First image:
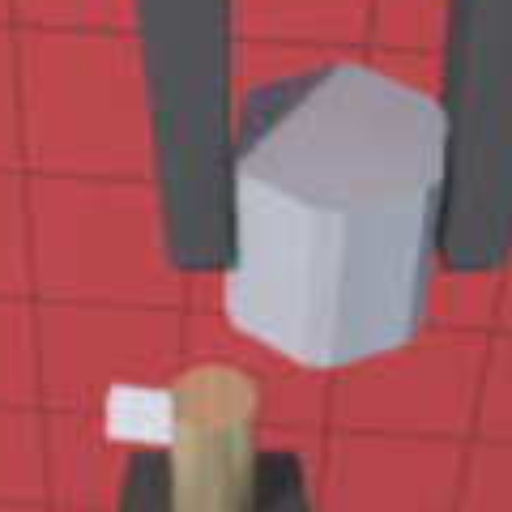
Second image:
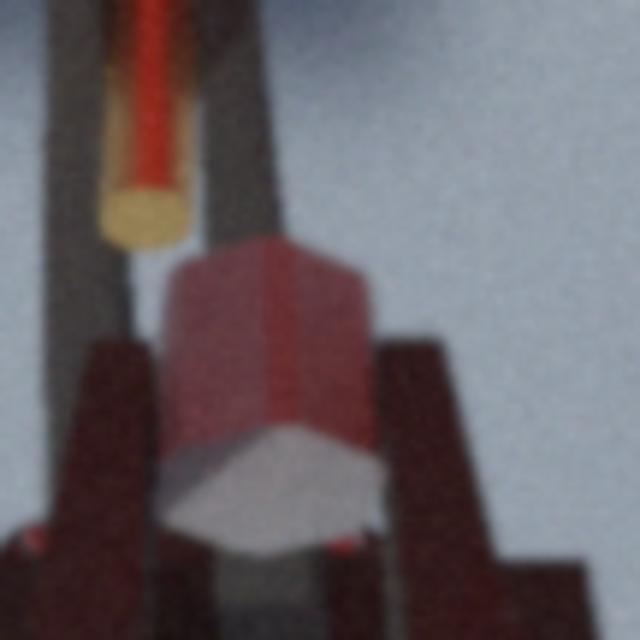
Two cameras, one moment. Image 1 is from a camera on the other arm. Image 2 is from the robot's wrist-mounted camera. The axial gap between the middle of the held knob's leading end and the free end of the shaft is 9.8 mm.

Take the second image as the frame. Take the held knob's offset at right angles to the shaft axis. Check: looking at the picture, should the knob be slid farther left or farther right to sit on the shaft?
Farther left
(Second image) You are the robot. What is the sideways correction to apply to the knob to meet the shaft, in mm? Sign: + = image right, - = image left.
-8.7 mm
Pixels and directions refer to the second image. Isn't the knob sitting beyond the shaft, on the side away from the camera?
No
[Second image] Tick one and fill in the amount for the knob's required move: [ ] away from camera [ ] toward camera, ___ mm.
Away from camera, 2.5 mm
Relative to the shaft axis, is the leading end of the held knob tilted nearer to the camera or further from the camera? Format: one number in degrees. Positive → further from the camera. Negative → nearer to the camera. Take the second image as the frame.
-2
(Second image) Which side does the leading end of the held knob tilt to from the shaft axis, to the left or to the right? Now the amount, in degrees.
0°
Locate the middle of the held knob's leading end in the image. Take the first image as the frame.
(325, 292)
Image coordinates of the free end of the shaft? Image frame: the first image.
(213, 398)
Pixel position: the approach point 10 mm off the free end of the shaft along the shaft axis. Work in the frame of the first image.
(213, 310)
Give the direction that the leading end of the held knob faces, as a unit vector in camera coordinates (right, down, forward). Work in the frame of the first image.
[0.00, 0.66, 0.76]
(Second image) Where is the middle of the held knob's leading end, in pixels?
(264, 303)
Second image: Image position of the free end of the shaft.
(147, 221)
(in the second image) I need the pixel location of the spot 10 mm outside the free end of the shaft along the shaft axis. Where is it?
(143, 325)
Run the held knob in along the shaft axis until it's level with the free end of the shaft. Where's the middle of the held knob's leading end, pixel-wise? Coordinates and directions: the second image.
(262, 200)
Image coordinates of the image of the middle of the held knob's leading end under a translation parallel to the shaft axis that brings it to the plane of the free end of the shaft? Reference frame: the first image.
(318, 378)
